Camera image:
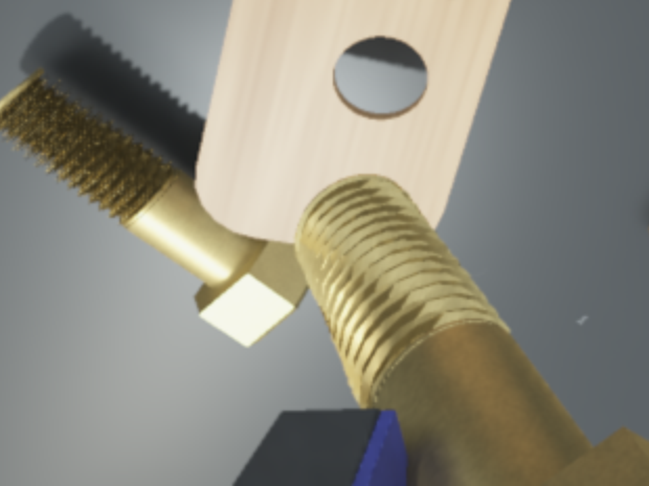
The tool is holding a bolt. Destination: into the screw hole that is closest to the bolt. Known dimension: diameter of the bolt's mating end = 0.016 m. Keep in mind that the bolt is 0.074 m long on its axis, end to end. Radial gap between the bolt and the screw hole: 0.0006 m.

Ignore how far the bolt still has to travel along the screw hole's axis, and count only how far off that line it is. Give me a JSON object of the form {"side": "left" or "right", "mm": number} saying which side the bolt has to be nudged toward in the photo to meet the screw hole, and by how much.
{"side": "left", "mm": 0.6}
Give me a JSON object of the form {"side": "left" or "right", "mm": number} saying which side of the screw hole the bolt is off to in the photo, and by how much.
{"side": "right", "mm": 0.6}
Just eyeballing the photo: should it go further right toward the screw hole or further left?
It should go further left.
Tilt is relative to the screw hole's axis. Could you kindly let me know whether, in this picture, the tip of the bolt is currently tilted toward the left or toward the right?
The tip is tilted toward the left.
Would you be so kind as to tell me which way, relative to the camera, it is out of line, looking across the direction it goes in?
Away from the camera
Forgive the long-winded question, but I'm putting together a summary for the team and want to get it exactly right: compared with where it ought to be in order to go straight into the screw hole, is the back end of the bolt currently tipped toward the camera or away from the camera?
Toward
